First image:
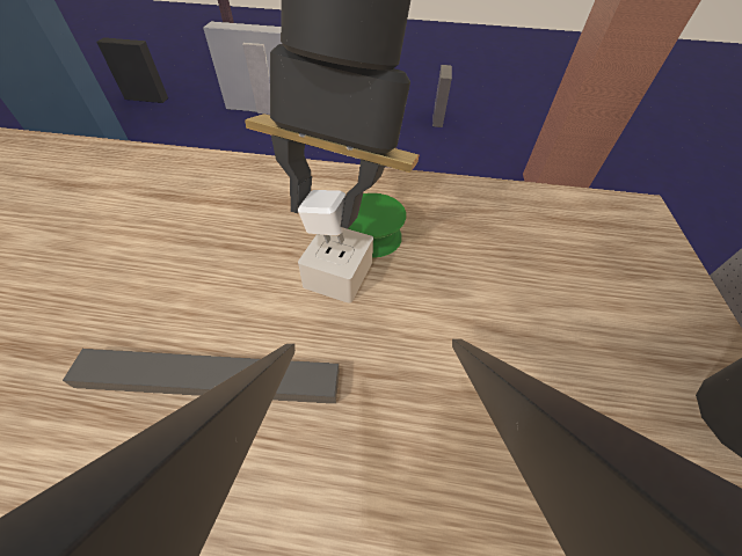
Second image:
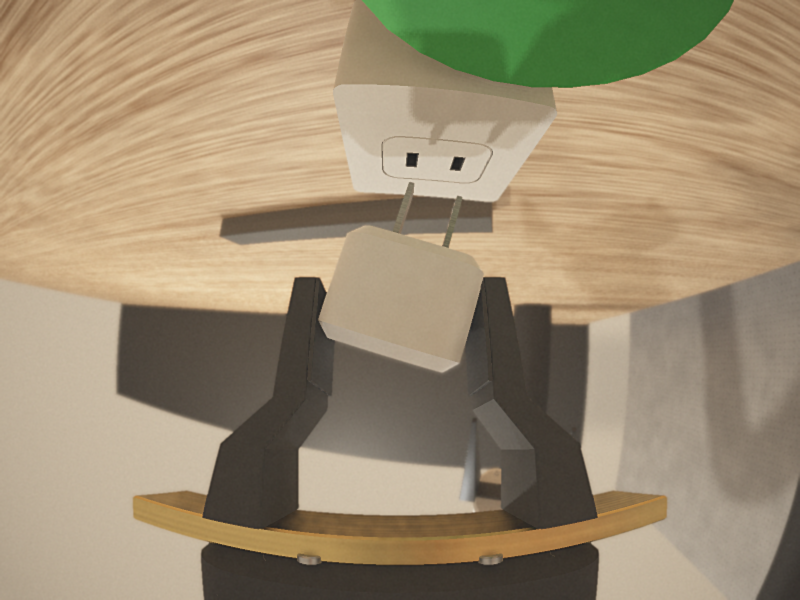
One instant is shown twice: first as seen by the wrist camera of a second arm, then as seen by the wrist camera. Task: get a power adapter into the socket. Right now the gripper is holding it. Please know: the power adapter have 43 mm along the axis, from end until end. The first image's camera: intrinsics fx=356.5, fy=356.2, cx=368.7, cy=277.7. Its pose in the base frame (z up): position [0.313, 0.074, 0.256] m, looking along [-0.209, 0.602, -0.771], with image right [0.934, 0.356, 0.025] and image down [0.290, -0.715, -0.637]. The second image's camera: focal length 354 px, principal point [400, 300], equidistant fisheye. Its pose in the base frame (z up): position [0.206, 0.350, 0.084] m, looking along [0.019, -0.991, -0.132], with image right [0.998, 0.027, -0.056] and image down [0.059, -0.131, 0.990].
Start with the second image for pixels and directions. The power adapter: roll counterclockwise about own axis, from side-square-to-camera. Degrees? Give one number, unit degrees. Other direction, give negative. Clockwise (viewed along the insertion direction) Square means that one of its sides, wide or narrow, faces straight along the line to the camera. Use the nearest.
1.8

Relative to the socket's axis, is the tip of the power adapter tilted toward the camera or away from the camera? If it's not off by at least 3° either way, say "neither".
neither

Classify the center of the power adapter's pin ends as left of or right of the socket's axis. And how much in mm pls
0.3 mm right

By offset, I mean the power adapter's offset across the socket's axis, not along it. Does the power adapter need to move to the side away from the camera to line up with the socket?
Yes

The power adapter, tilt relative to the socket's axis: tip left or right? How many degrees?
13.5° right

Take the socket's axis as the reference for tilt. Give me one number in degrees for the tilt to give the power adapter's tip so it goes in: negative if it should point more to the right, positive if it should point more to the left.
+13.5°
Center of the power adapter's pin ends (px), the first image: [335, 242]
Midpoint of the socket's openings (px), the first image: [335, 252]
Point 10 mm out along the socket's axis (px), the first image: [334, 244]
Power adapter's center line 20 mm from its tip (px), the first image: [329, 223]
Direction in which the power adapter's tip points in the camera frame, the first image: [0.19, 0.69, 0.70]
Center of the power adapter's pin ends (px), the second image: [435, 193]
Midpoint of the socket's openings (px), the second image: [434, 161]
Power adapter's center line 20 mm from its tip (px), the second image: [413, 263]
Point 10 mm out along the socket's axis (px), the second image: [434, 193]
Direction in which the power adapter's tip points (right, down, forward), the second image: [0.29, -0.95, 0.13]
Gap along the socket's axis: 10.6 mm
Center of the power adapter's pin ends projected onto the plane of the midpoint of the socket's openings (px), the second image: [435, 158]
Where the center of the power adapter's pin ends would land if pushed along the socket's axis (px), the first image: [336, 250]
